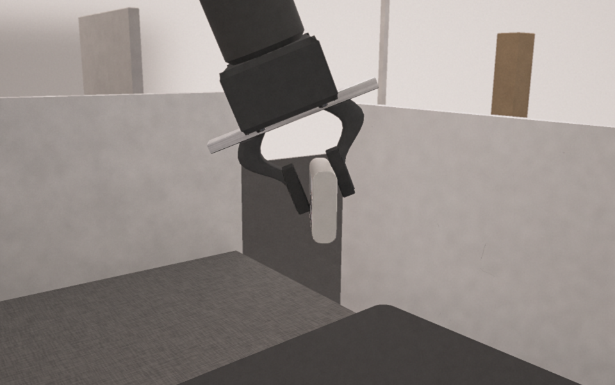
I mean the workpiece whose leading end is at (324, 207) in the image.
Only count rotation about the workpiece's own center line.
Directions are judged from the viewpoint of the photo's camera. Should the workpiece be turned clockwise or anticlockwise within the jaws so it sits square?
anticlockwise
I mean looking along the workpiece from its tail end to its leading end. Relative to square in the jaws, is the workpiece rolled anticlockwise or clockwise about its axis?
anticlockwise
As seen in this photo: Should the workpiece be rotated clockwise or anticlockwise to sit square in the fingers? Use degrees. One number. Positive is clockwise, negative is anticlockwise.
-22
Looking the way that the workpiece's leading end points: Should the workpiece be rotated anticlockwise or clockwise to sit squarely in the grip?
clockwise
